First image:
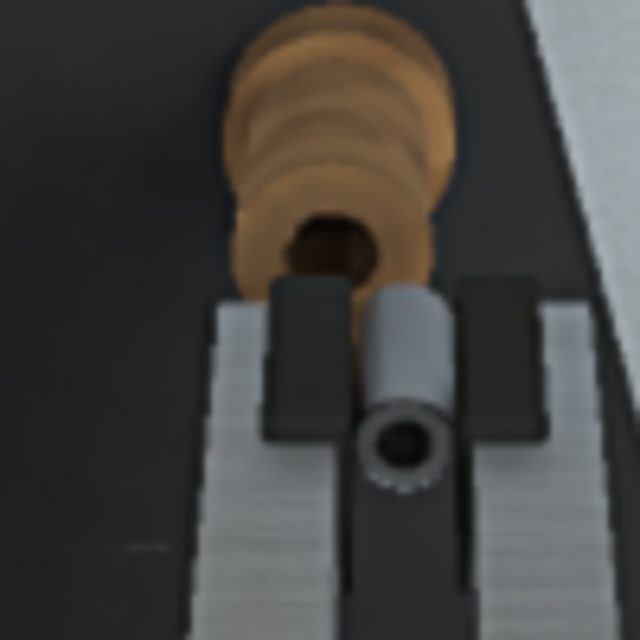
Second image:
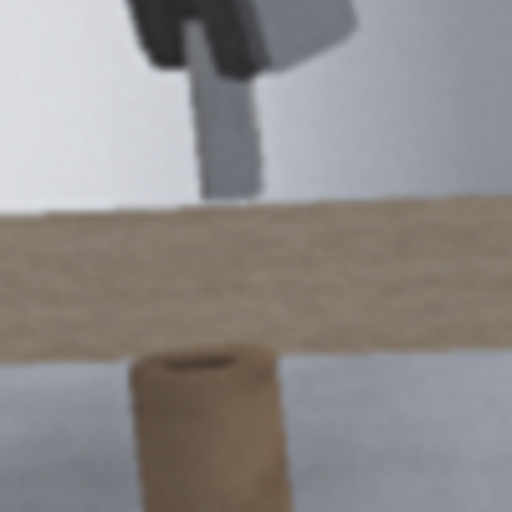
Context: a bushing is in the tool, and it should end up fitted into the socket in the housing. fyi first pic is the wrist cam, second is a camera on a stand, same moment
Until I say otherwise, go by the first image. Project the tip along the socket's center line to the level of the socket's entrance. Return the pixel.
(404,231)

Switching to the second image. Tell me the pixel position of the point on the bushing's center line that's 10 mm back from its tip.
(222,88)

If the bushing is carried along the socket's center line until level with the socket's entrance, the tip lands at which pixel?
(251,364)

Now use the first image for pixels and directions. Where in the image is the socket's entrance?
(331,257)

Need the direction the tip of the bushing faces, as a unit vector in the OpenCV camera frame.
[0.00, -0.45, 0.89]

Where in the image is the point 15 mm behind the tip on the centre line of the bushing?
(404,430)

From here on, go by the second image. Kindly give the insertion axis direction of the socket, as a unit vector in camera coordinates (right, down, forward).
[0.08, 0.98, 0.20]

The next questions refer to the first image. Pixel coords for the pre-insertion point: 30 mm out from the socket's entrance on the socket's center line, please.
(320,452)

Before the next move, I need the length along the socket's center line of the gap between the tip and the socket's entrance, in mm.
16.0 mm

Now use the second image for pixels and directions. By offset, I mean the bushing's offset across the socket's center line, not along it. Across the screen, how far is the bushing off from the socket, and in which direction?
4.5 mm to the right

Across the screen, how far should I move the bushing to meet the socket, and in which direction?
4.5 mm to the left

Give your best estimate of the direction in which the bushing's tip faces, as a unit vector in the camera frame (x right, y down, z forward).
[0.08, 0.98, 0.20]

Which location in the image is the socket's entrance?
(202,361)

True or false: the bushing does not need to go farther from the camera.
False

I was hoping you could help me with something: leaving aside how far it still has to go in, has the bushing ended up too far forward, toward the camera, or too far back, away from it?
forward

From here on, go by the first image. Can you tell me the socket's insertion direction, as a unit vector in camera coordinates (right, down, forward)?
[0.00, -0.45, 0.89]

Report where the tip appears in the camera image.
(404,326)

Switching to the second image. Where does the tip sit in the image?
(233,195)

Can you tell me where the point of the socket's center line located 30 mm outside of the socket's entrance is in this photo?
(168,44)

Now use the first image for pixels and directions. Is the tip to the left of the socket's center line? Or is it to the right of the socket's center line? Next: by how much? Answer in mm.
right, 5.0 mm
